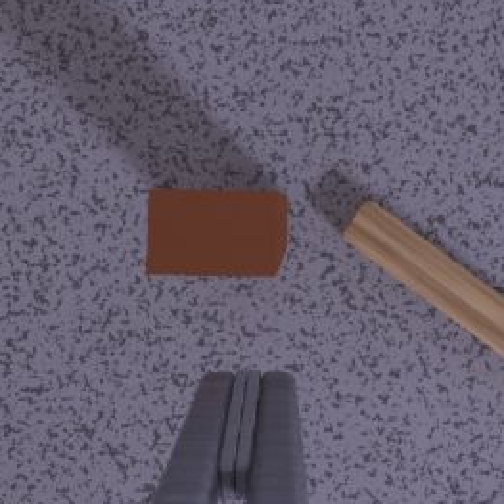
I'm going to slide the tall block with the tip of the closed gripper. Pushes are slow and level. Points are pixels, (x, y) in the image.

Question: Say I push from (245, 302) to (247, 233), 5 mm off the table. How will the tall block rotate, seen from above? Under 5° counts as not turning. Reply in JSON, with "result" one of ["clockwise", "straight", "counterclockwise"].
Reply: {"result": "straight"}
